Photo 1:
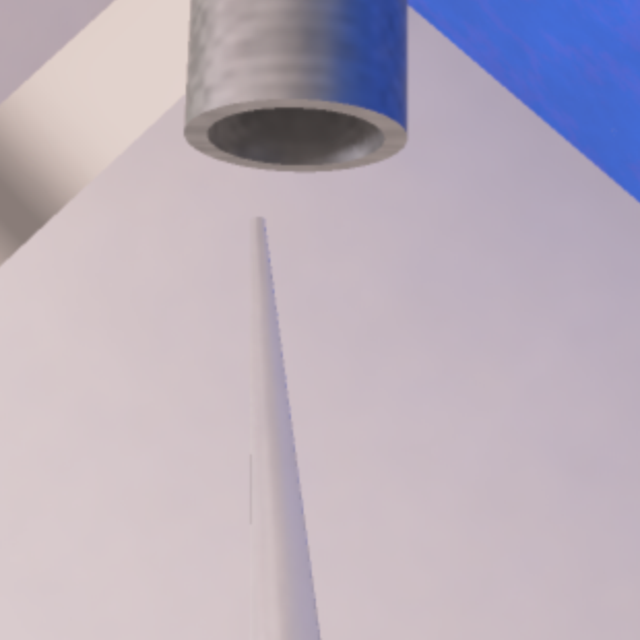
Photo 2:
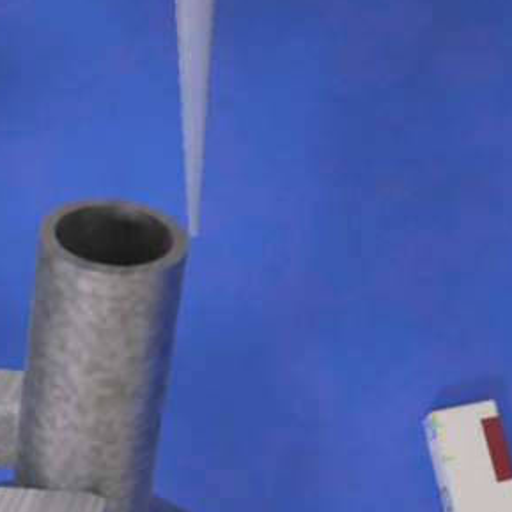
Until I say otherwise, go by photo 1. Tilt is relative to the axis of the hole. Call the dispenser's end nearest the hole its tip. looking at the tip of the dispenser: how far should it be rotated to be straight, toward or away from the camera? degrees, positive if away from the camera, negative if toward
-9°
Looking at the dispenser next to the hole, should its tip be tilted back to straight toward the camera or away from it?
Its tip should be tilted back toward the camera.
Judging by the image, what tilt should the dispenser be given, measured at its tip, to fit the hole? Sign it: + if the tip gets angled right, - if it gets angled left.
5°
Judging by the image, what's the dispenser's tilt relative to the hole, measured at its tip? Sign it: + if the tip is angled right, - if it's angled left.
-5°
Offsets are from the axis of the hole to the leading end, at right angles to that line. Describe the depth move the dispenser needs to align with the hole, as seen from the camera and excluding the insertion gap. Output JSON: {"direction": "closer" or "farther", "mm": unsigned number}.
{"direction": "closer", "mm": 8}
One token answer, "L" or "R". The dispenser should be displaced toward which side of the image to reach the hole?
R
